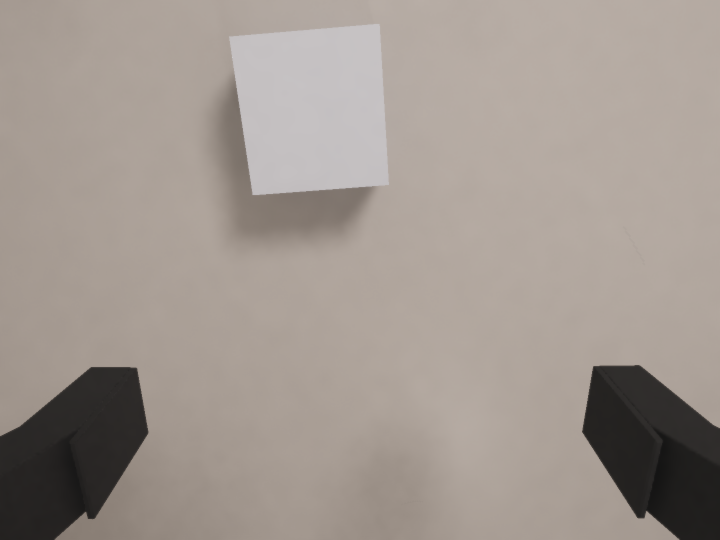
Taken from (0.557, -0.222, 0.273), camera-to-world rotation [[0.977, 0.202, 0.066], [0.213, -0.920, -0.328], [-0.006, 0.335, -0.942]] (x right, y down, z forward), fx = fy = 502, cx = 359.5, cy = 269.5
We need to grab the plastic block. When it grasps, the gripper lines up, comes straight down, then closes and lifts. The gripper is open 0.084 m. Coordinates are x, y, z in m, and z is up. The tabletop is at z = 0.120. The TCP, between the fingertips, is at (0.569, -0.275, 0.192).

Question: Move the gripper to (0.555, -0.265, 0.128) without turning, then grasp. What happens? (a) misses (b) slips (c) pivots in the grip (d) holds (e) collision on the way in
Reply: a

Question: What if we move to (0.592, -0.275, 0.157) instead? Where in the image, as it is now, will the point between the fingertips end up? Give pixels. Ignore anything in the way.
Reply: (451, 338)

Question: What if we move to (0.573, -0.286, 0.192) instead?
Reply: (370, 448)

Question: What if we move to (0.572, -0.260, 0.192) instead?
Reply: (396, 333)

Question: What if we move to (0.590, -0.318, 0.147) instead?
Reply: (400, 445)

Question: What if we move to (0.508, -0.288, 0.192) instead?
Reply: (34, 397)

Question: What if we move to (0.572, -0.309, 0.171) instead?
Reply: (345, 463)

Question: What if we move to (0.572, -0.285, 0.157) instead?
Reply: (366, 353)
